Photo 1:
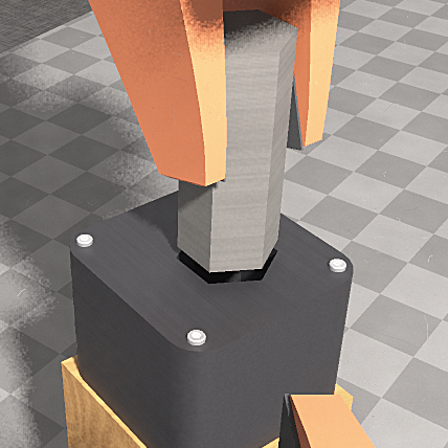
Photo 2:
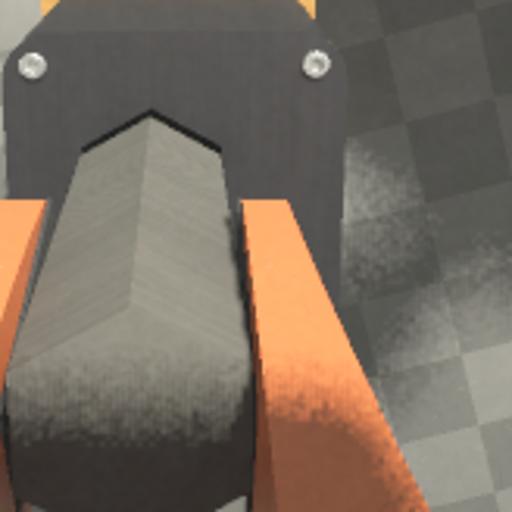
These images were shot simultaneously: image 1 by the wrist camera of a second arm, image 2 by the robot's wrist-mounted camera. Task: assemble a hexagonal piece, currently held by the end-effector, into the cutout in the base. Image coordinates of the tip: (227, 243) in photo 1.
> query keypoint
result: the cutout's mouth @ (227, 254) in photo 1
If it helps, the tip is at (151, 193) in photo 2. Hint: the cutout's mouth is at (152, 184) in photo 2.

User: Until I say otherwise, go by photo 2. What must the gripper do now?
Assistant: It's lined up and straight, so slide it straight in.
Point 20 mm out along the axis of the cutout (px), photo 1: (230, 190)
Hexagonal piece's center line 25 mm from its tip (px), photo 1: (232, 161)
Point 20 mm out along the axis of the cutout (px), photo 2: (146, 238)
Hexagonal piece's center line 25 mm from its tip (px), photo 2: (145, 264)
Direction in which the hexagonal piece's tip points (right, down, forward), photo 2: [-0.02, -0.22, 0.98]
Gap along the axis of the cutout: 3.7 mm
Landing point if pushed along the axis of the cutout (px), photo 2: (151, 184)
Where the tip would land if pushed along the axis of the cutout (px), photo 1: (227, 254)
